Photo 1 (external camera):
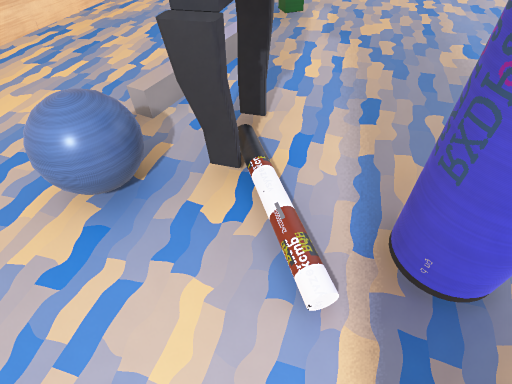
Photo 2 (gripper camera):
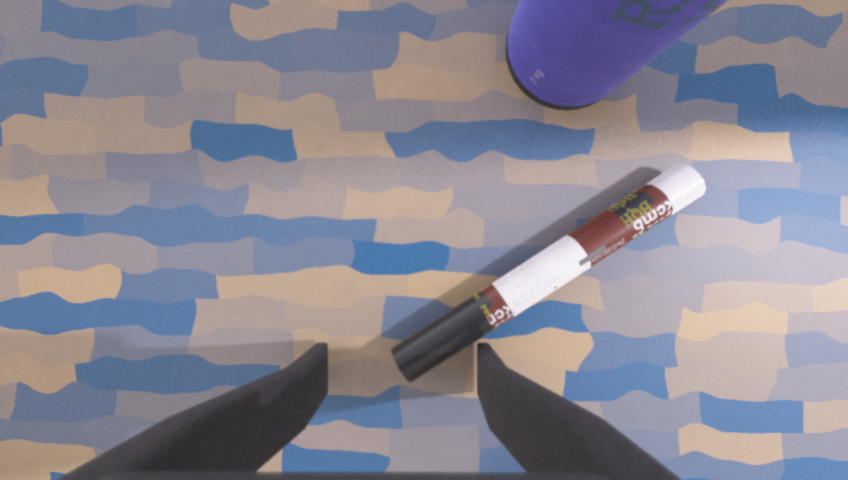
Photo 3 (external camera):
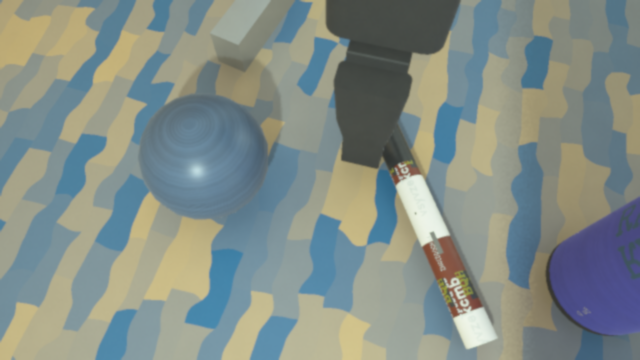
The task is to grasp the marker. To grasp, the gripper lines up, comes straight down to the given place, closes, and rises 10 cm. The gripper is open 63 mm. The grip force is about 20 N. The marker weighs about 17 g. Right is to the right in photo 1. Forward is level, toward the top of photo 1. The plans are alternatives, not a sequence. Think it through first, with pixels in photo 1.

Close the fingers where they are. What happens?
Open fingertips: (227, 161) and (252, 114)
Their height above the table: 5 mm
Way in: clear.
The fingers overlap it by 11 mm from their tips.
They only catch its edge, so the first finger pushes it aside.
Answer: A finger catches its edge, and pushes it aside.

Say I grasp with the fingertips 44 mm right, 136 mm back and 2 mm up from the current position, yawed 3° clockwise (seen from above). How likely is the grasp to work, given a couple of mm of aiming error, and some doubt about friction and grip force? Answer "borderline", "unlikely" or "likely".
Open fingertips: (311, 381) and (335, 250)
Their height above the table: 7 mm
Way in: clear.
The fingers overlap it by 9 mm from their tips.
They meet a corner or a slope.
That's too steep for friction to hold.
Answer: unlikely

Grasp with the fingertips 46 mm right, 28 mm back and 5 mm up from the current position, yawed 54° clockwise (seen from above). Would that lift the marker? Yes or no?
Open fingertips: (262, 163) and (344, 142)
Their height above the table: 10 mm
Way in: a finger hits the marker at (258, 156).
Answer: No

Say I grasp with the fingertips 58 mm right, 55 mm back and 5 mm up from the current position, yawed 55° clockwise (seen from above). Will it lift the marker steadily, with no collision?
Open fingertips: (282, 189) and (371, 166)
Their height above the table: 11 mm
Way in: a finger hits the marker at (268, 175).
Answer: No

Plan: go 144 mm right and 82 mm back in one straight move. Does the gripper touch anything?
Path of the gripper's tip: (240, 135) to (482, 212)
Height above the table: 5 mm to 5 mm
After 4 mm, a finger hits the marker at (246, 162).
Answer: Yes.
